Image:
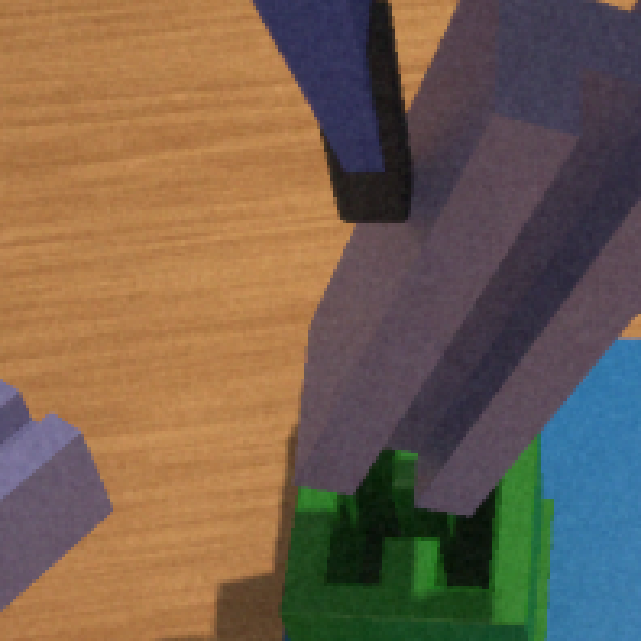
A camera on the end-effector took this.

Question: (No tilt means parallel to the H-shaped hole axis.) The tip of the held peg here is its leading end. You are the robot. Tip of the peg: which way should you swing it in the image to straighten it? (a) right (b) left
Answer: a
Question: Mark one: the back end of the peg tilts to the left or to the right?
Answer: right
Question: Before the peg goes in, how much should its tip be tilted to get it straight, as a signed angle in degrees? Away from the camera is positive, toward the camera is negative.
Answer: -8°
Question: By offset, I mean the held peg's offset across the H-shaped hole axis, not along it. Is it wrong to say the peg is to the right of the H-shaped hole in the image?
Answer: Yes
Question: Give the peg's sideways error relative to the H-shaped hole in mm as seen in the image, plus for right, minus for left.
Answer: -1.0 mm
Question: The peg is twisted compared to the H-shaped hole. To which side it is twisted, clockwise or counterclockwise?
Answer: Counterclockwise
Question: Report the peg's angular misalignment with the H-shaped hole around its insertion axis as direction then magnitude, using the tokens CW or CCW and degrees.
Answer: CCW 3
